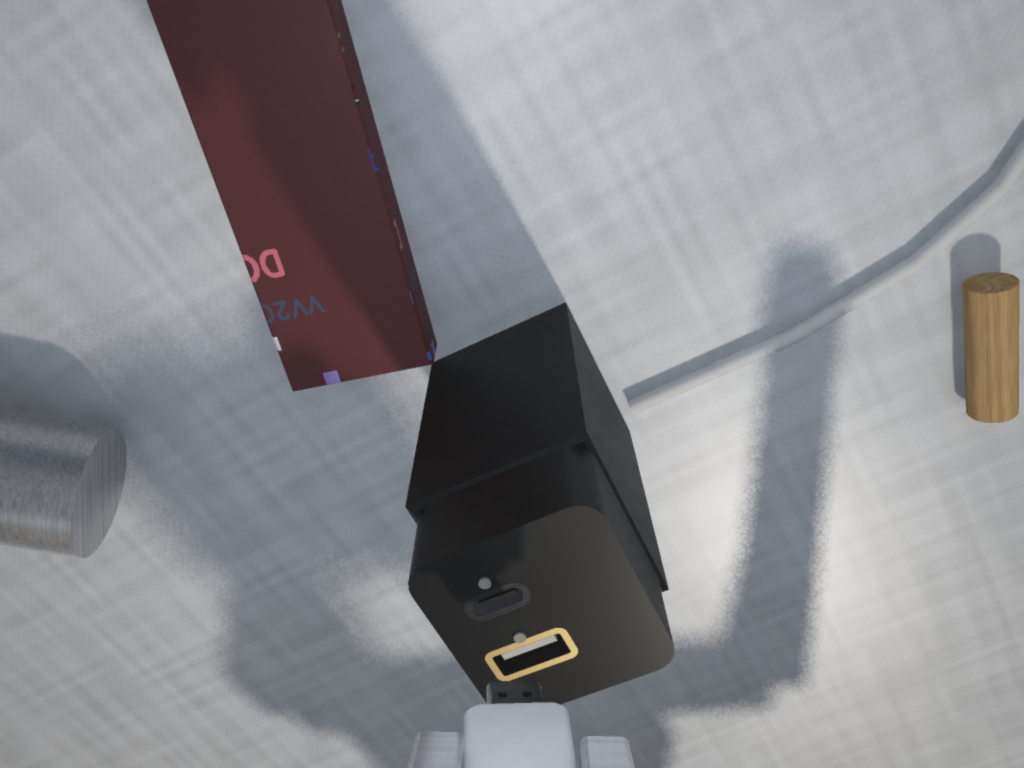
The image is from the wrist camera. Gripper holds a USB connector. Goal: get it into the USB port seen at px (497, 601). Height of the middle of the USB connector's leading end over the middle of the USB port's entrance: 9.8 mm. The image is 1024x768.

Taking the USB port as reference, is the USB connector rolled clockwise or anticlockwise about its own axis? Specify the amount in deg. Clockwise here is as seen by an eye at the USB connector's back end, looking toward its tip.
Clockwise, 27°
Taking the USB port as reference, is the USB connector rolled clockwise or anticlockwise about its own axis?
Clockwise
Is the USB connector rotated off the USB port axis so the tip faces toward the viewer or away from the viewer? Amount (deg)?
Away, 7°
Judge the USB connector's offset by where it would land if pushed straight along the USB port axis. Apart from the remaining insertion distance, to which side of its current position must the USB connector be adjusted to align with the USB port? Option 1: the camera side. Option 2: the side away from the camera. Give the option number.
1
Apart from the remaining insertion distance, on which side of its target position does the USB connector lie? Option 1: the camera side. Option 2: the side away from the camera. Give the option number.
2
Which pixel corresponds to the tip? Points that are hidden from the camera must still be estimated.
x=513, y=686
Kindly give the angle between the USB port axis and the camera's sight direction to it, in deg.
42°
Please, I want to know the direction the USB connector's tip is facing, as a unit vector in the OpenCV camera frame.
[-0.05, -0.34, 0.94]
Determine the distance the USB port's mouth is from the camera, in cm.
13.9 cm
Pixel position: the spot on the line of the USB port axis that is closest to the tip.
x=496, y=647
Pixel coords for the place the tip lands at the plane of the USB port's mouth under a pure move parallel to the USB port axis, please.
x=513, y=639
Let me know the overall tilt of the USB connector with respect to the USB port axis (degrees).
8°
